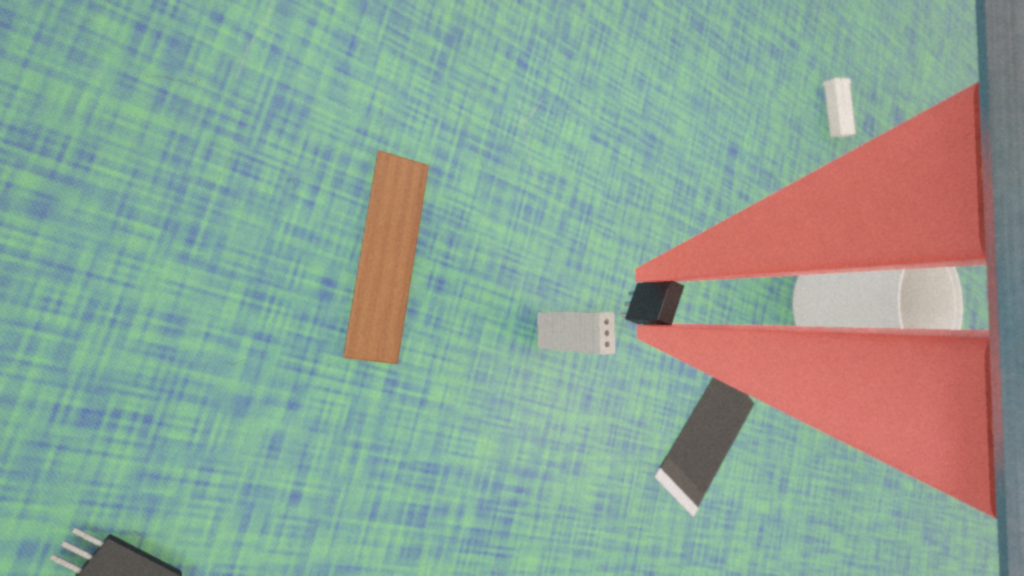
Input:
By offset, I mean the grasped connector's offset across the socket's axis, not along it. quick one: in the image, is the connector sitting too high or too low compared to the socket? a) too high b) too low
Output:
a
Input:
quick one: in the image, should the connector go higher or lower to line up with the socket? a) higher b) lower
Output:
b
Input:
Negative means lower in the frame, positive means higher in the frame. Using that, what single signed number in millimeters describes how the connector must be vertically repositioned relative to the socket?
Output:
-9.2 mm
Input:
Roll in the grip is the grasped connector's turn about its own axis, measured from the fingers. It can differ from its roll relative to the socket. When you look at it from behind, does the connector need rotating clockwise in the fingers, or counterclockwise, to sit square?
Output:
counterclockwise
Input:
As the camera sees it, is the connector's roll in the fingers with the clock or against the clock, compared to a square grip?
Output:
with the clock
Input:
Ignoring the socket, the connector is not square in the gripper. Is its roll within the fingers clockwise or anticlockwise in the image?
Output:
Clockwise
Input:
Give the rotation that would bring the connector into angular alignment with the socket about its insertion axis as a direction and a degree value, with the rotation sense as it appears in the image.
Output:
anticlockwise 22 deg
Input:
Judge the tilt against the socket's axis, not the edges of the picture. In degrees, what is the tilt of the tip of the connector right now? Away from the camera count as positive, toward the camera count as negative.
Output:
+16°
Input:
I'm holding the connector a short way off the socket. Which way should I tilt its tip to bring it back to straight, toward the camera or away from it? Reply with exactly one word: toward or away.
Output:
toward
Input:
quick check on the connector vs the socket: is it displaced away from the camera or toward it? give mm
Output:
away from the camera, 3.9 mm
